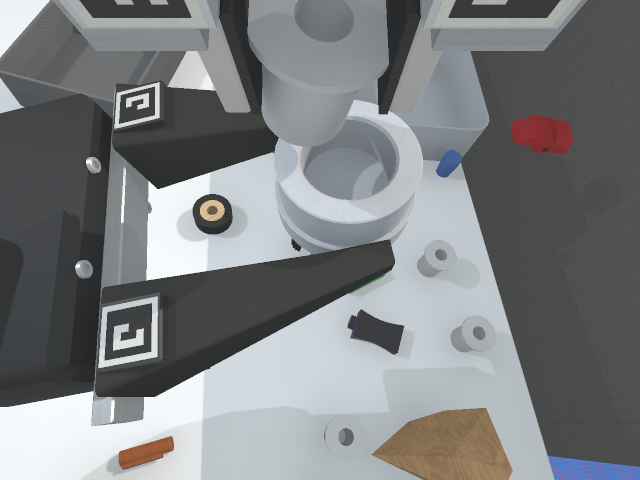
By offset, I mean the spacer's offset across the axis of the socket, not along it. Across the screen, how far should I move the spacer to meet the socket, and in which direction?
11.8 mm to the right
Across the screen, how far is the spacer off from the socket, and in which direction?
11.8 mm to the left
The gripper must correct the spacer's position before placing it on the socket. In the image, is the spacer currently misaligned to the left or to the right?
To the left
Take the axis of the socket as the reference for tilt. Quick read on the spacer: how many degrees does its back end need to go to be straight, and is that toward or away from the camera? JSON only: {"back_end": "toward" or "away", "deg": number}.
{"back_end": "away", "deg": 9}
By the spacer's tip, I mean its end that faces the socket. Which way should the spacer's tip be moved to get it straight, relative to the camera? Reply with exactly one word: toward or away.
toward
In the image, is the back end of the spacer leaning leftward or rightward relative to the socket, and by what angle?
Rightward, 10°
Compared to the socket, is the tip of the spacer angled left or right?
Left.
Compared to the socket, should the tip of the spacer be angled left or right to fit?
Right.
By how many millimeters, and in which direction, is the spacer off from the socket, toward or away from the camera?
7.3 mm away from the camera
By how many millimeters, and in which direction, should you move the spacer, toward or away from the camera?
7.3 mm toward the camera
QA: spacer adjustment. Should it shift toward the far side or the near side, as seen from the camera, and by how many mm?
Near side, 7.3 mm
